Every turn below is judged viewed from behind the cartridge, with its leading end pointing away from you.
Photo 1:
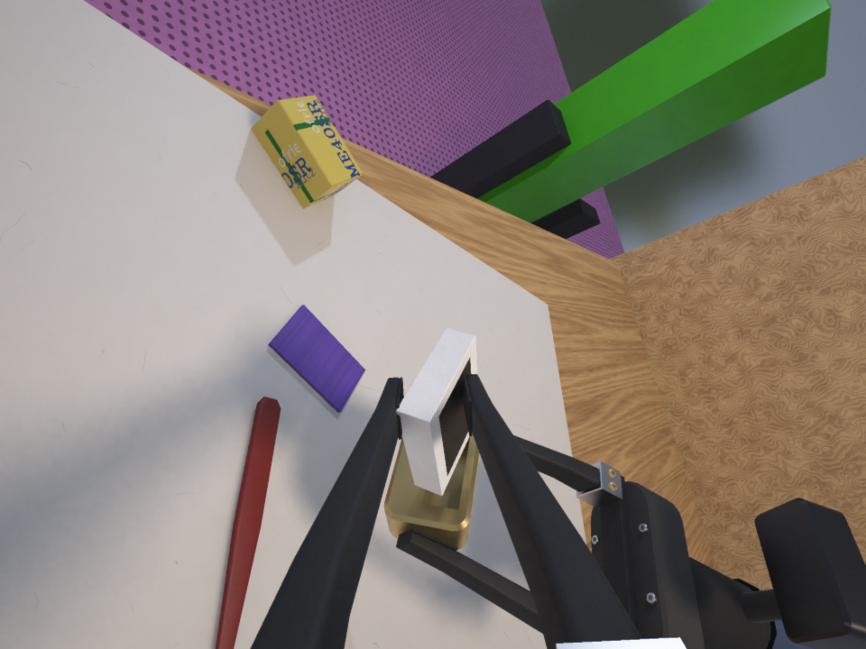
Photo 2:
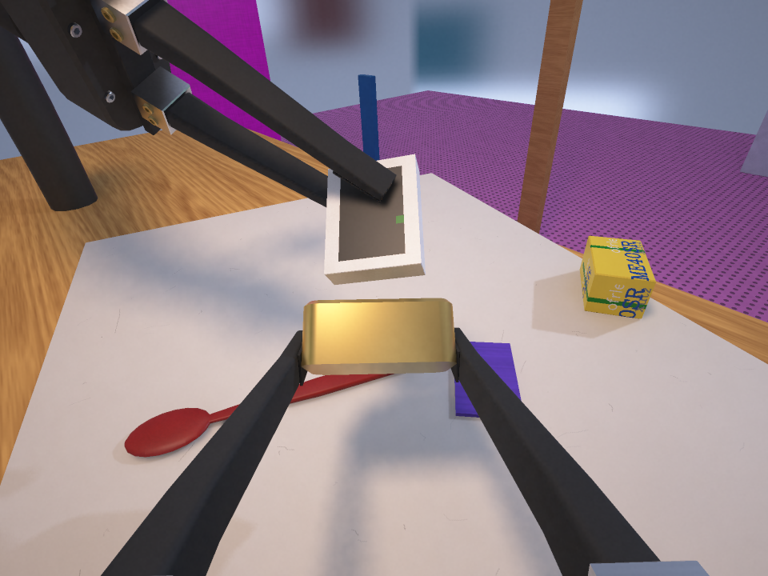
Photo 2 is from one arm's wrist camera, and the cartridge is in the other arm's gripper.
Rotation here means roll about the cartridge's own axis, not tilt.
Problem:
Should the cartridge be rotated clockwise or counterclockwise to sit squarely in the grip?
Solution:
Counterclockwise
